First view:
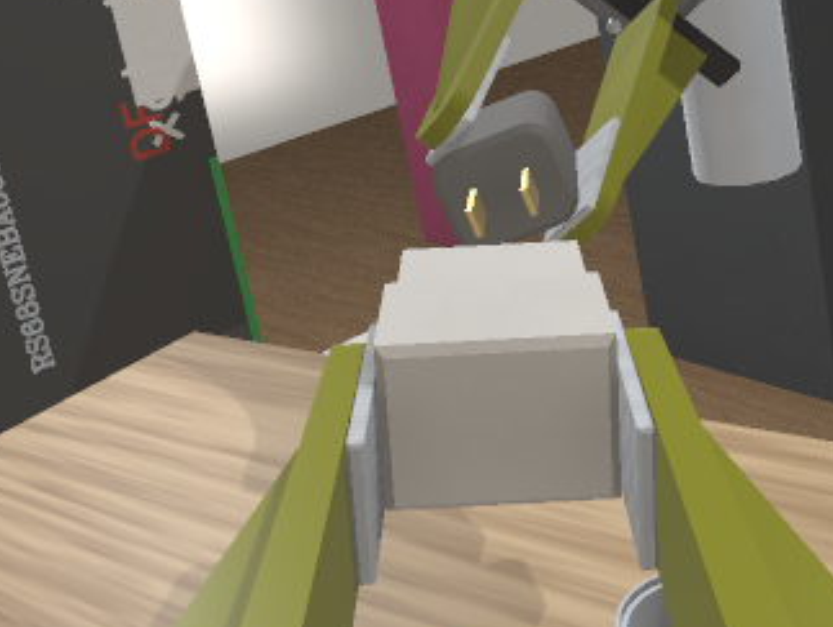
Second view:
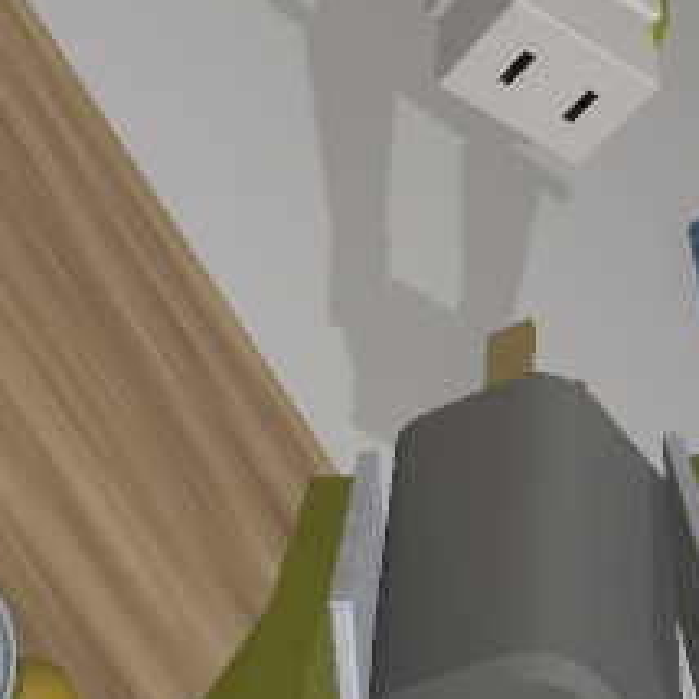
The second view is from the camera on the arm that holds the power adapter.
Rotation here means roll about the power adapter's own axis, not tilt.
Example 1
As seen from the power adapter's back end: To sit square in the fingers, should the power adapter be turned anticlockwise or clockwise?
clockwise
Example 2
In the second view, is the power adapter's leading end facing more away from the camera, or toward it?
away
